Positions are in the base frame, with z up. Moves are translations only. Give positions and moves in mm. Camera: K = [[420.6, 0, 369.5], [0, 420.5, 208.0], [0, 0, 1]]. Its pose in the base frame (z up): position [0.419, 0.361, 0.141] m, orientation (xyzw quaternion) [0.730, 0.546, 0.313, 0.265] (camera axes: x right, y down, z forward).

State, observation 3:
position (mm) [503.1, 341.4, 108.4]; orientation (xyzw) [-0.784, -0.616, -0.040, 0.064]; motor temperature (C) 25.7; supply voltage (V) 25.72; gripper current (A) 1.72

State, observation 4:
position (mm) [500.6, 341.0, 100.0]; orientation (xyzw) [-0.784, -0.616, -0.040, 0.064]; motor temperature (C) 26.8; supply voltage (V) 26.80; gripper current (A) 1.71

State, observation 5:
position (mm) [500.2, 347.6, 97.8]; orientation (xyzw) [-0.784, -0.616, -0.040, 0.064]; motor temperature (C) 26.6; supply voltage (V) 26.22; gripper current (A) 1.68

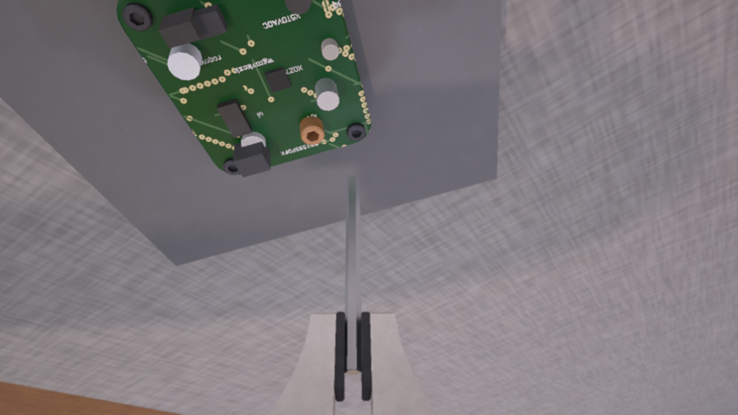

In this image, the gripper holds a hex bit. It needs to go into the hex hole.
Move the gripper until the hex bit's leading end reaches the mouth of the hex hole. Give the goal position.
[497.2, 338.6, 78.7]

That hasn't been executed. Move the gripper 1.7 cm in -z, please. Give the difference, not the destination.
[0.0, 0.0, -17.0]
